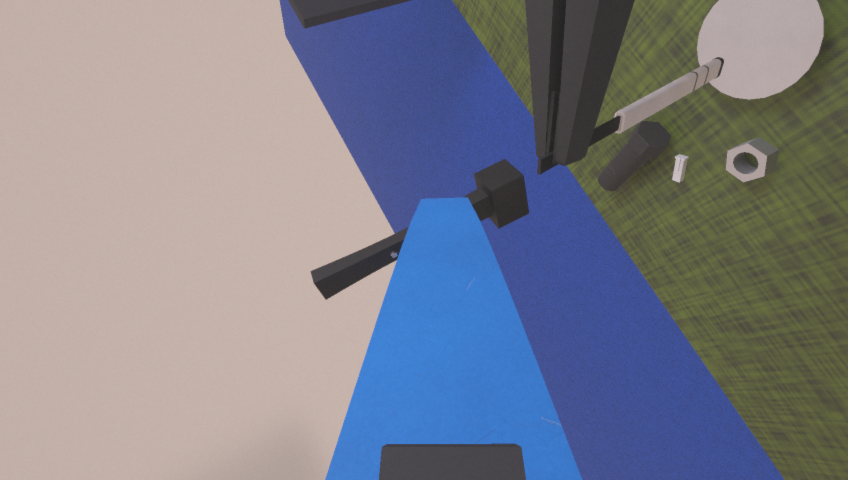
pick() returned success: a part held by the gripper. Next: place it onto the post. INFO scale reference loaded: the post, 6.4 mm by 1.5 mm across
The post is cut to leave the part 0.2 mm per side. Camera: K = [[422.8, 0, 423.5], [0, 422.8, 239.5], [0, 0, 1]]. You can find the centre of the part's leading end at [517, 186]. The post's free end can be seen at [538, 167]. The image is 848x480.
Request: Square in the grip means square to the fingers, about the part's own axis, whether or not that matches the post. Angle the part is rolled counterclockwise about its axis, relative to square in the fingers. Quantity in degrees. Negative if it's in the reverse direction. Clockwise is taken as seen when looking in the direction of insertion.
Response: 4
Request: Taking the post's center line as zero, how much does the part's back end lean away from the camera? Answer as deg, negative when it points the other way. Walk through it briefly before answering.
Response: If it were straight, the part would be seen about 51° from end-on
It's seen about 71° from end-on
Its back end leans 71 - 51 = 20° away from the camera, so its leading end points towards the camera
Answer: 20
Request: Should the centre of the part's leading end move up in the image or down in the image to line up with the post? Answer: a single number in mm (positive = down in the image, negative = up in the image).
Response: -2.2
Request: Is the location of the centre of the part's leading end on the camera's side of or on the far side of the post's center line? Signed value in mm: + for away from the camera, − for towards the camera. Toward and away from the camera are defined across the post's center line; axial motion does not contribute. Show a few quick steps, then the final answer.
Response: Leading end at [517, 186], post at [538, 167]
Gap along the axis ≈ 15.0 mm
Pushed straight on, it lands at [545, 170]
Its miss has a component of 4.3 px towards the camera
Scale that way ≈ 1.91 px/mm
Offset = 4.3 / 1.91 = 2.3 mm
Answer: -2.3
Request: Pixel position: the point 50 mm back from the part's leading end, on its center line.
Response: [391, 249]
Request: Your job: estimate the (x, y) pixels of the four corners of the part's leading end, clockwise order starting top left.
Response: [504, 157], [524, 174], [529, 214], [511, 196]
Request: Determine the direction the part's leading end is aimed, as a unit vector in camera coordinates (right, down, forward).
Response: [0.89, -0.45, 0.09]
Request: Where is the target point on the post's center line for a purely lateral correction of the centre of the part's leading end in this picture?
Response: [510, 183]
